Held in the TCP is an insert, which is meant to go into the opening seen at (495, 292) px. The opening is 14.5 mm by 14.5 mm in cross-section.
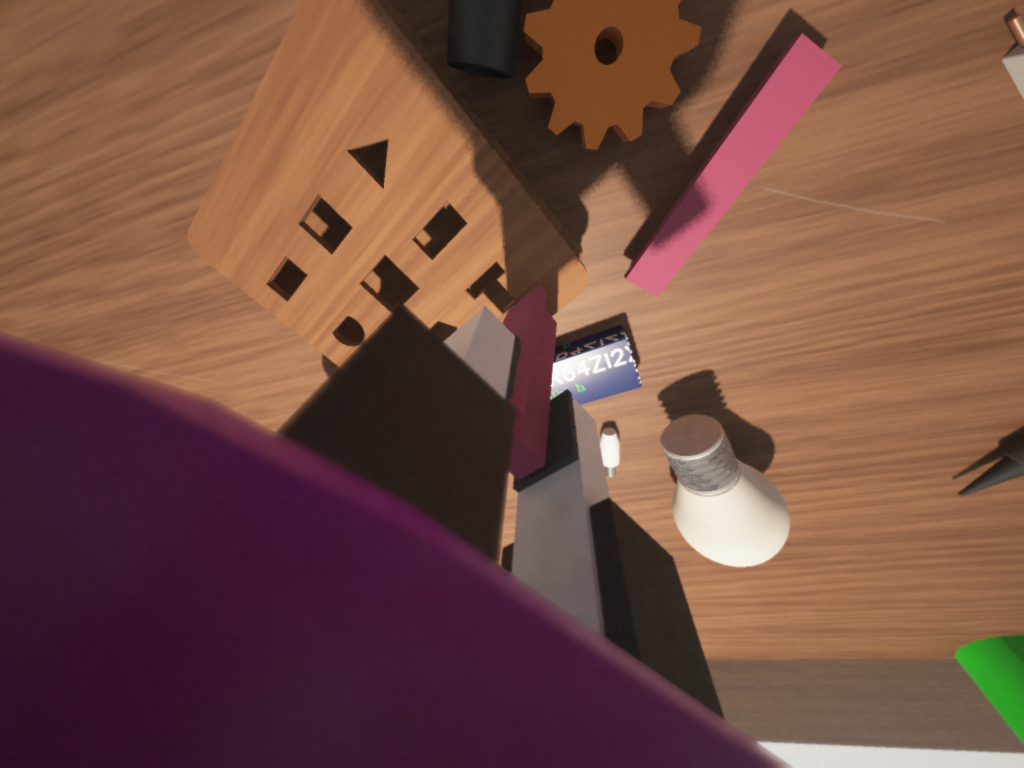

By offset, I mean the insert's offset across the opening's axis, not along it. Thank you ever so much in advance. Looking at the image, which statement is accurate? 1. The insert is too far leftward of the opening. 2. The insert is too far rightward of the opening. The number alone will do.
2
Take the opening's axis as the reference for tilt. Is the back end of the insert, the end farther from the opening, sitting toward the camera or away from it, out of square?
Toward the camera
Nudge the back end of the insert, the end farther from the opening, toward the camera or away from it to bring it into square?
Away from it
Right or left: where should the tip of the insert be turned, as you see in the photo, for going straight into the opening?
left
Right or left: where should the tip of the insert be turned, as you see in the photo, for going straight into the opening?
left
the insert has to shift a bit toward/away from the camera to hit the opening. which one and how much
toward, 3 mm
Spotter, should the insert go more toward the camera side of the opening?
Yes
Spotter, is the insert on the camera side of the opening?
No
